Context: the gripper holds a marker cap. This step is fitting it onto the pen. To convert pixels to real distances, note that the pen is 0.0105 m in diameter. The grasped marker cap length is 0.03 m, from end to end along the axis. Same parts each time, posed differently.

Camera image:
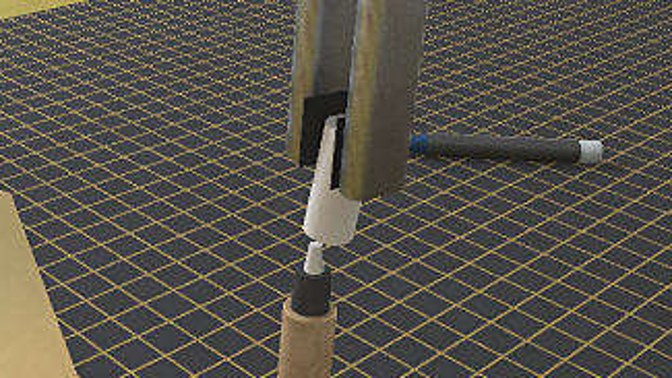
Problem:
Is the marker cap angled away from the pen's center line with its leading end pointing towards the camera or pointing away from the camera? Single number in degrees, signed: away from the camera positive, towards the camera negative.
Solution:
0
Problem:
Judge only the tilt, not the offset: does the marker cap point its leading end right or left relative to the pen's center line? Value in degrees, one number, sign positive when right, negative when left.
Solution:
-6
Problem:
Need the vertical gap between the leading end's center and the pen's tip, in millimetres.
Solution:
5

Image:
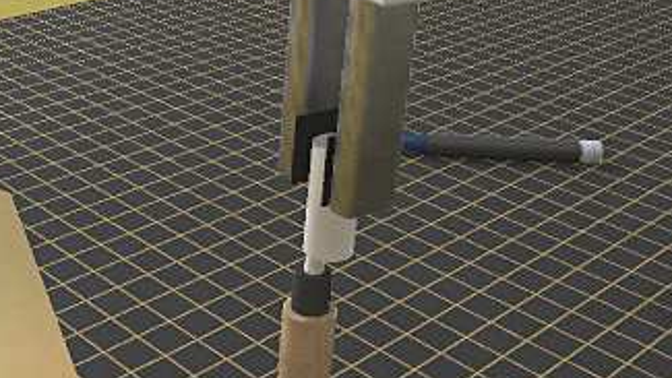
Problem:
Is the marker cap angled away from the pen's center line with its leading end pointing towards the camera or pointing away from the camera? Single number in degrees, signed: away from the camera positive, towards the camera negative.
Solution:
0
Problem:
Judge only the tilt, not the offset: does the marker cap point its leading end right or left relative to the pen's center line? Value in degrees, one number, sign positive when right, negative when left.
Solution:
0
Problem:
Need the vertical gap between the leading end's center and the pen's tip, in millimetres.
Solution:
0
